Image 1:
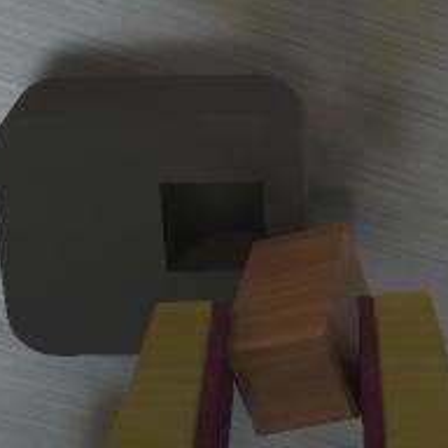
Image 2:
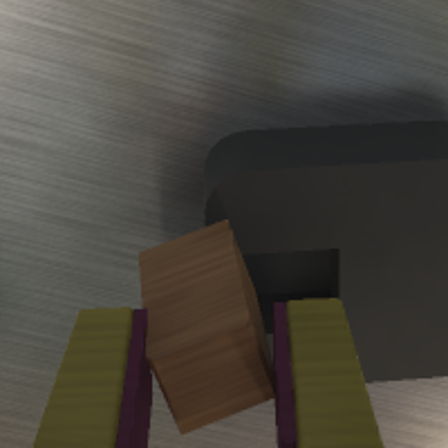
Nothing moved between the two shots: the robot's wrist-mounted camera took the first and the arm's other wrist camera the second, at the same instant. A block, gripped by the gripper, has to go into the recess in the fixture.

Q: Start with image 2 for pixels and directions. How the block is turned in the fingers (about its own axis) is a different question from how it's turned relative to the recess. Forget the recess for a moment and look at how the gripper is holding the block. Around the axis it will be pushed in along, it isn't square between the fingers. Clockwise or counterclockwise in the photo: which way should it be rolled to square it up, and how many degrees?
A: clockwise, 16 degrees
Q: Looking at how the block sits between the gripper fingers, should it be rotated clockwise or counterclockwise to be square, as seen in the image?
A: Clockwise
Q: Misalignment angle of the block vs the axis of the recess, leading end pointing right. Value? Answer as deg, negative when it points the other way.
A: -6
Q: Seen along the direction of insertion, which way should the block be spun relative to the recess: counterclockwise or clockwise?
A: It should be spun clockwise.
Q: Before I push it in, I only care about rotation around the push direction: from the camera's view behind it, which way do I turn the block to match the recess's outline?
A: Clockwise
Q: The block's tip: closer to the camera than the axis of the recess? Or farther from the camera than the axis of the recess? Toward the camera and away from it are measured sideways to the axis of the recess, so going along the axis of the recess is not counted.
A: Closer
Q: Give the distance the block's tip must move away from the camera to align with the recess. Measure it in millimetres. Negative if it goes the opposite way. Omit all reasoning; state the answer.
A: +7.4
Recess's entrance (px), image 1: (214, 227)
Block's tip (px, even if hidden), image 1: (314, 269)
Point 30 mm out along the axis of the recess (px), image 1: (181, 376)
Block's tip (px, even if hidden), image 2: (197, 269)
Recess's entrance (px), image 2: (292, 292)
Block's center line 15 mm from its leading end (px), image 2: (208, 335)
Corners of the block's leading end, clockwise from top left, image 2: (143, 251), (224, 221), (249, 286), (171, 316)
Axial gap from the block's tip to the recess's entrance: 1.5 mm
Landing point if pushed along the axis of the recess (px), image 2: (197, 263)
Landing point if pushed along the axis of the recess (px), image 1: (314, 263)
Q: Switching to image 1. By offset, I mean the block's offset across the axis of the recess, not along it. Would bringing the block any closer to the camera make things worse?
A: No
